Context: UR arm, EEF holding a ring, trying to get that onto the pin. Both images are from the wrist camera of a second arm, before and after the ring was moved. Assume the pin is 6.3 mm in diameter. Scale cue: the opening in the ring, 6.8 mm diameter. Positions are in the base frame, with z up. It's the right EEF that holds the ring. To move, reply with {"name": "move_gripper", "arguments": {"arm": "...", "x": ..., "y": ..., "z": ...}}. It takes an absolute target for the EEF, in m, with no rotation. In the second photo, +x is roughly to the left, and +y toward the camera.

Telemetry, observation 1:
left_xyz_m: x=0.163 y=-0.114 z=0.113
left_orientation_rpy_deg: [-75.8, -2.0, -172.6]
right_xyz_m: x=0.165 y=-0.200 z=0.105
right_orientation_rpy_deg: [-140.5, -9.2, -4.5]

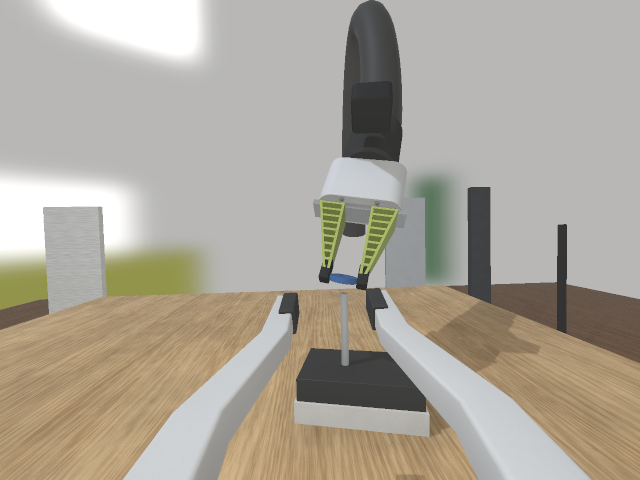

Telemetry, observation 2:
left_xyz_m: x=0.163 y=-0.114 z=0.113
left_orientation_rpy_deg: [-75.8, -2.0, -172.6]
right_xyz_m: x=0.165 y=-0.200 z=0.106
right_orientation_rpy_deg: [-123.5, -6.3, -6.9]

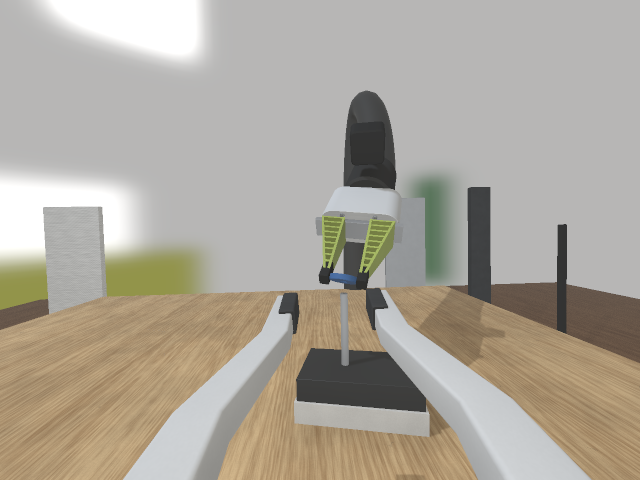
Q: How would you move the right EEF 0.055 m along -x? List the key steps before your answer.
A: Now at x=0.165 y=-0.200 z=0.106
Move by x=-0.055 y=0.000 z=0.000
x: 0.165 - 0.055 = 0.110
y: -0.200 + 0.000 = -0.200
z: 0.106 + 0.000 = 0.106
Answer: {"name": "move_gripper", "arguments": {"arm": "right", "x": 0.110, "y": -0.200, "z": 0.106}}

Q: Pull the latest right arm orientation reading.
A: [-123.5, -6.3, -6.9]
